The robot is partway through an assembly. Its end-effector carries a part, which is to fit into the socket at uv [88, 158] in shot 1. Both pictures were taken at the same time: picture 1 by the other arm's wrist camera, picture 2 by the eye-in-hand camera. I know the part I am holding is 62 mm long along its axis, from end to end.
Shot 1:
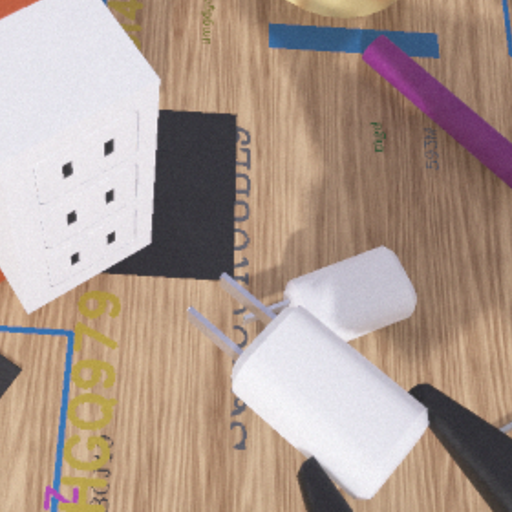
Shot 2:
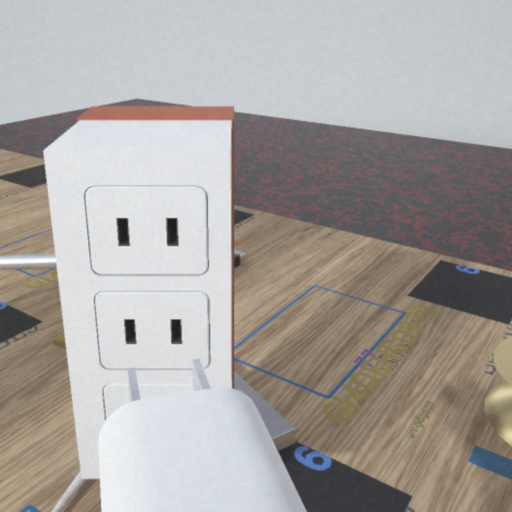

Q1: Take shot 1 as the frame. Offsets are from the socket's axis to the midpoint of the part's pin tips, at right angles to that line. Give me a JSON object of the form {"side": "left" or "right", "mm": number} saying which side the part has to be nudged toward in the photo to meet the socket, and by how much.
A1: {"side": "left", "mm": 5}
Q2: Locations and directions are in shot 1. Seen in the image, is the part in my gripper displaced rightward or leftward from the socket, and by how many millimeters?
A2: Rightward, 5 mm
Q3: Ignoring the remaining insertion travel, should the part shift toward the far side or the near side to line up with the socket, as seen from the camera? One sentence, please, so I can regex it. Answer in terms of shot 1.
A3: It should shift toward the near side.
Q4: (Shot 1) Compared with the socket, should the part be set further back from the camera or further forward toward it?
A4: Further forward
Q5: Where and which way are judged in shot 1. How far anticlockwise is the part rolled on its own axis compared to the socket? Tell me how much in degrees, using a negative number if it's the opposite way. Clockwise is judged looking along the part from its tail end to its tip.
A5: 0
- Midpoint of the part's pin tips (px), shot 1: (205, 295)
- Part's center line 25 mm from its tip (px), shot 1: (279, 359)
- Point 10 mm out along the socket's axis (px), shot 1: (108, 188)
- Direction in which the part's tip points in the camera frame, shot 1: [-0.73, -0.56, 0.40]
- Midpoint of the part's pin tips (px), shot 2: (164, 376)
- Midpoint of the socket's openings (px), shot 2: (147, 232)
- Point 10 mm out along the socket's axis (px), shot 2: (142, 247)
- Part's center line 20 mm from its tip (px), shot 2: (180, 440)
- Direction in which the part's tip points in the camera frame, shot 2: [-0.25, -0.29, 0.93]
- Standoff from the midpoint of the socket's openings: 44 mm
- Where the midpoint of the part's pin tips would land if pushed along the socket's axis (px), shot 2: (182, 277)
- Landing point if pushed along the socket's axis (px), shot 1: (116, 166)
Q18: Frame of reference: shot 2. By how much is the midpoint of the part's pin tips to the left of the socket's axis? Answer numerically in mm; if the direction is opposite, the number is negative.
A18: -12
